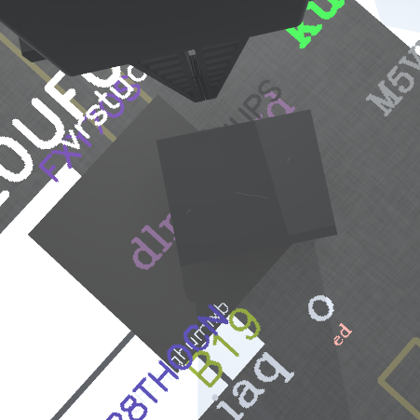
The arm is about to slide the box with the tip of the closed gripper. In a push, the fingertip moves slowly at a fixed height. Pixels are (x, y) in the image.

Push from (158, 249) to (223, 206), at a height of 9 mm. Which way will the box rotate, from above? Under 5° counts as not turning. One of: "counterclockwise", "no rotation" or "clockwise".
no rotation
